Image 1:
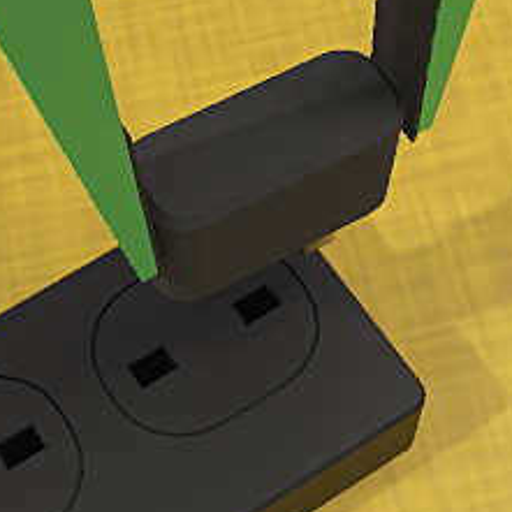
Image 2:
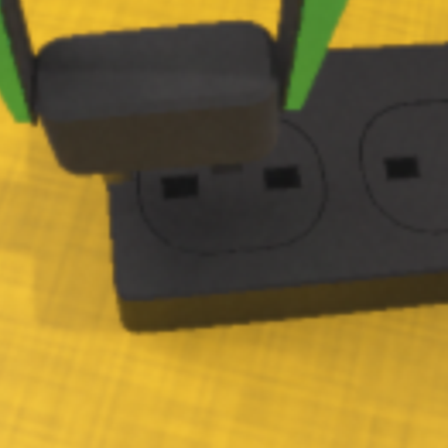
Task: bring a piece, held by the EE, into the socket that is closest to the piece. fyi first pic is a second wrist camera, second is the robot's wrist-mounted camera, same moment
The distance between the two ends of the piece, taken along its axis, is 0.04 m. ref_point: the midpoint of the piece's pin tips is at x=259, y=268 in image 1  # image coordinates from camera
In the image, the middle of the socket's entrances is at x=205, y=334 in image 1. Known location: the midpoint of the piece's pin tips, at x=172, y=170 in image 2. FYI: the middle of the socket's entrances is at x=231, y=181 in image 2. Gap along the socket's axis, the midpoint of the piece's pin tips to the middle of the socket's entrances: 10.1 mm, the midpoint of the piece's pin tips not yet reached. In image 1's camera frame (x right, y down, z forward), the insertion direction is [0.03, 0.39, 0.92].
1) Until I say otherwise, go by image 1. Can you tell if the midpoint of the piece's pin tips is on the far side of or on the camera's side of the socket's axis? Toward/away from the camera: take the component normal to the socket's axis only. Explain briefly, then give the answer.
Image 1: bottom at x=259, y=268, socket at x=205, y=334
Image 2: bottom at x=172, y=170, socket at x=231, y=181
Let g be the gap along the axis, d the offset away from image 1's camera, and s the offset to the right in image 1
s ≈ 11.0 mm
In image 1 it looks 9.5 mm out along the axis: 0.41 g + 0.91 d - 0.06 s = 9.5
In image 2 it looks 1.1 mm out along the axis: 0.44 g - 0.87 d + 0.22 s = 1.1
Solving: g = 10.1 mm, d = 6.6 mm
=> far side
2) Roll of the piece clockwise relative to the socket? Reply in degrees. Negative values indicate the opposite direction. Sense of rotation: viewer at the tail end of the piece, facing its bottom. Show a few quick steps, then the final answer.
Across its bottom, its midline runs from x=188, y=304 to x=327, y=233
Matched to the socket, that would run from x=189, y=307 to x=325, y=231
So it's rolled about 2° clockwise
=> 2
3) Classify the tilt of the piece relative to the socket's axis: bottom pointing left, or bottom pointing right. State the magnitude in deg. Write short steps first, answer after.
Bottom at x=259, y=268
30 mm back along its center line: x=264, y=170
If it were straight, that would be at x=252, y=177
The difference has a component of 12.8 px right
At about 6.65 px/mm, that's 12.8 / 6.65 = 1.9 mm
Its tail end leans asin(1.9 / 30) = 4° that way, so its bottom points left
=> 4 degrees left
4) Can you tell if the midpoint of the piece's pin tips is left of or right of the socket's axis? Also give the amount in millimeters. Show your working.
Bottom at x=259, y=268, socket at x=205, y=334
Gap along the axis ≈ 10.1 mm
Pushed straight in, it lands at x=260, y=293
Its miss has a component of 60.6 px right
Scale that way ≈ 5.53 px/mm
Offset = 60.6 / 5.53 = 11.0 mm
=> 11.0 mm right
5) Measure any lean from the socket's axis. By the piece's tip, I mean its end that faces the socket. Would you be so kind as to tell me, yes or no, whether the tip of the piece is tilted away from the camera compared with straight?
No
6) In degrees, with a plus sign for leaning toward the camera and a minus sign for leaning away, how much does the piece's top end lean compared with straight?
-2°
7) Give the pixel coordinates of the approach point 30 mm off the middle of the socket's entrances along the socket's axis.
x=190, y=256
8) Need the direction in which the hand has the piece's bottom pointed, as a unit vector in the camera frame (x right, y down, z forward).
[-0.03, 0.42, 0.91]
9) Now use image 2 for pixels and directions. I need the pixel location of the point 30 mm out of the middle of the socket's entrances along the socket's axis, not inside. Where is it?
x=238, y=110
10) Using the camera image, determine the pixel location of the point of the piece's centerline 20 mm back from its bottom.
x=163, y=122
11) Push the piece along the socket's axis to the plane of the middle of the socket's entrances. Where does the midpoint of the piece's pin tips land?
x=172, y=191
